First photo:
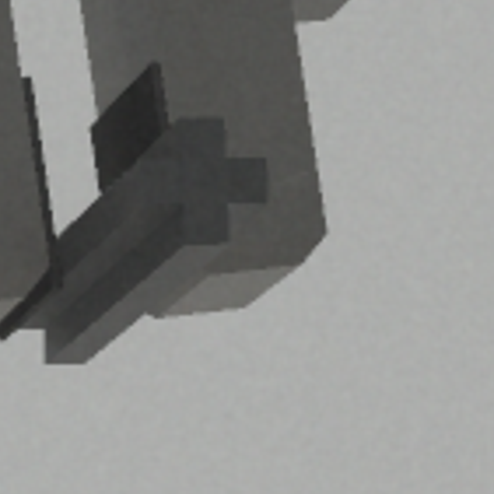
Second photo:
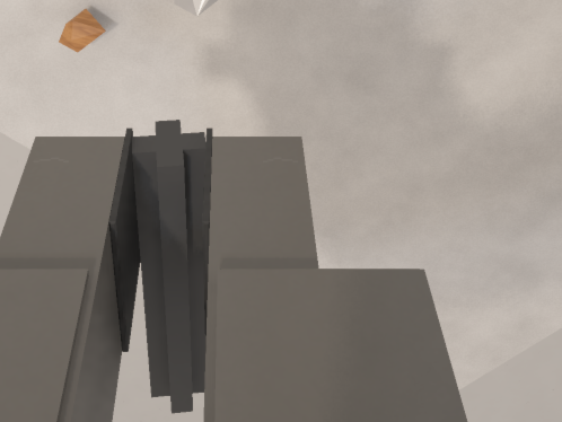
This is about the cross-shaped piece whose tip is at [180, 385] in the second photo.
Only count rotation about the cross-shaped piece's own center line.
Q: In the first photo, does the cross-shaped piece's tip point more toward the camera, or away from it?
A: Toward
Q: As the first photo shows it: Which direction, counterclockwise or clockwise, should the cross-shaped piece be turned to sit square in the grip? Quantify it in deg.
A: Counterclockwise, 6 deg
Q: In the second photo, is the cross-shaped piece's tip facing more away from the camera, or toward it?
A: Away
